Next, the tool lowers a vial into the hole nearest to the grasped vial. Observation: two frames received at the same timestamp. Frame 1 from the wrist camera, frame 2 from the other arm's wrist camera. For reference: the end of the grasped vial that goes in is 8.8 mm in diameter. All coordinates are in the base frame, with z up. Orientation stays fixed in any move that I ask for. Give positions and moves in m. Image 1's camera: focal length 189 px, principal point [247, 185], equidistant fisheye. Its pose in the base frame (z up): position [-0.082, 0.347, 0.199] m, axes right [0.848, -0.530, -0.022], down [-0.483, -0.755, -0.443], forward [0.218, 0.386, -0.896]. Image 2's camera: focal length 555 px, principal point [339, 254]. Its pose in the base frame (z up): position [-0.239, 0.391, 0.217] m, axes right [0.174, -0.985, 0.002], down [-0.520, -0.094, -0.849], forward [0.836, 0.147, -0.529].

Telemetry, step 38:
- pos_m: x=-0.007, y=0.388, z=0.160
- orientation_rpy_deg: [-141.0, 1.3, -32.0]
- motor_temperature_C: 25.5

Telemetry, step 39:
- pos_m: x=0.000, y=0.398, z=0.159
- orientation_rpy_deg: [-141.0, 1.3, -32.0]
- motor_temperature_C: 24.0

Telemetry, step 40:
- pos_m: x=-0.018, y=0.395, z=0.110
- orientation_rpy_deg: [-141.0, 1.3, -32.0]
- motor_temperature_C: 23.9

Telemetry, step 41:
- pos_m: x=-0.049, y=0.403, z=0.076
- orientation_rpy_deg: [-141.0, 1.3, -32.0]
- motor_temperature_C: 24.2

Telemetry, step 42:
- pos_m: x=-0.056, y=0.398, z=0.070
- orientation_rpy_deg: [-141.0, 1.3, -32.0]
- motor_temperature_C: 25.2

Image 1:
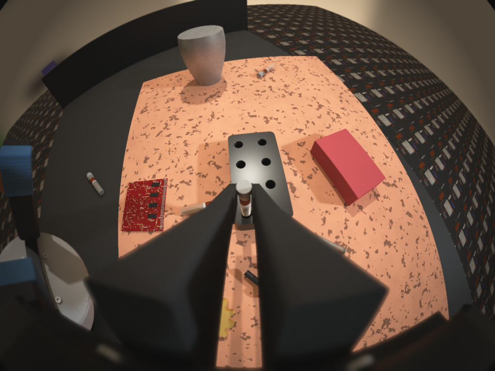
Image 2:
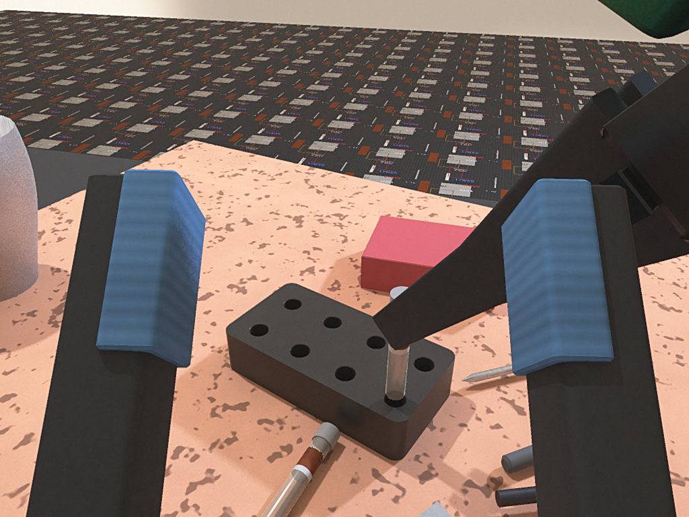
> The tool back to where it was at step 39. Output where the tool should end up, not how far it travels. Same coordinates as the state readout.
x=0.000, y=0.398, z=0.159

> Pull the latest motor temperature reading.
25.2 C

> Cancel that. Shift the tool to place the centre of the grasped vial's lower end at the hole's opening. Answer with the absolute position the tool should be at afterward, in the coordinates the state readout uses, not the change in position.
x=-0.056, y=0.398, z=0.067
